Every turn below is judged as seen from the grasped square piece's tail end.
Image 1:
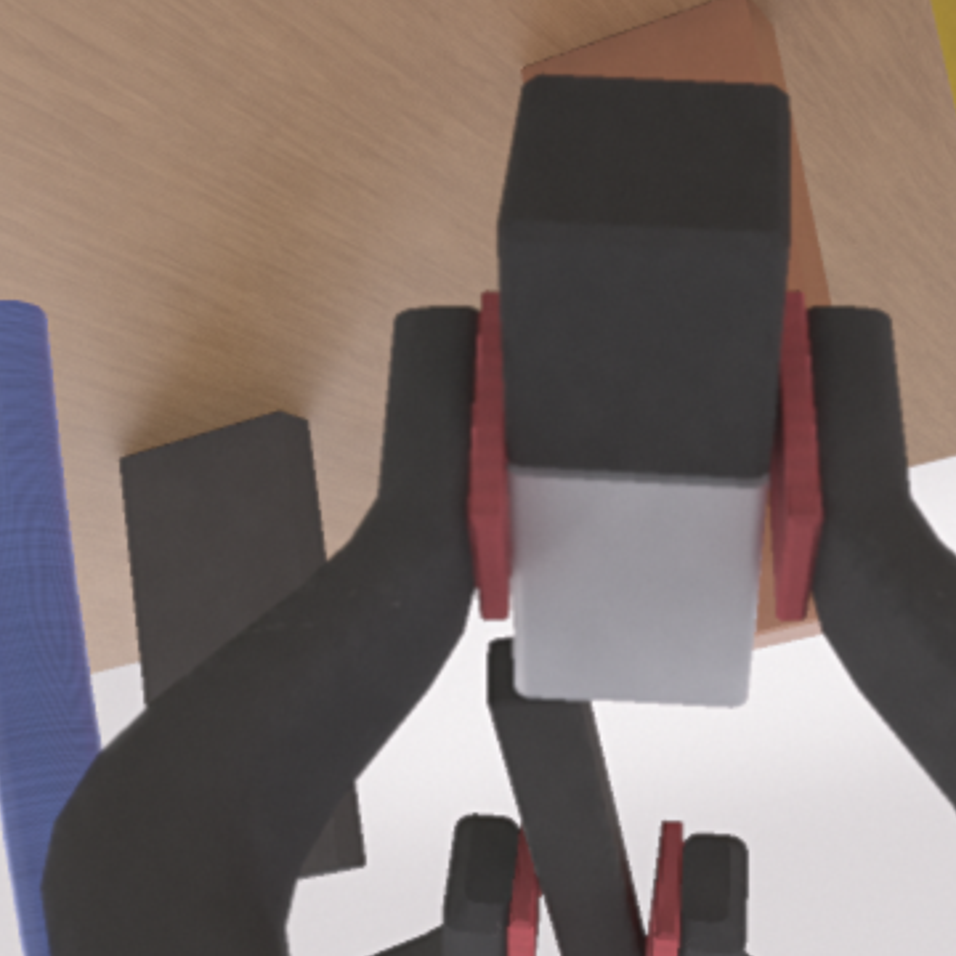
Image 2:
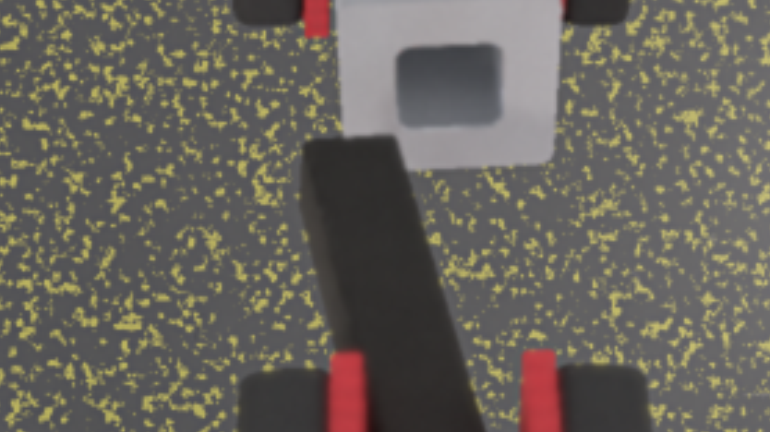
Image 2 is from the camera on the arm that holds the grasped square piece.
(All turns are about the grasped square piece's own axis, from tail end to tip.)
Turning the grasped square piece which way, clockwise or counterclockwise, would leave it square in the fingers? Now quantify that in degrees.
5.8 degrees counterclockwise
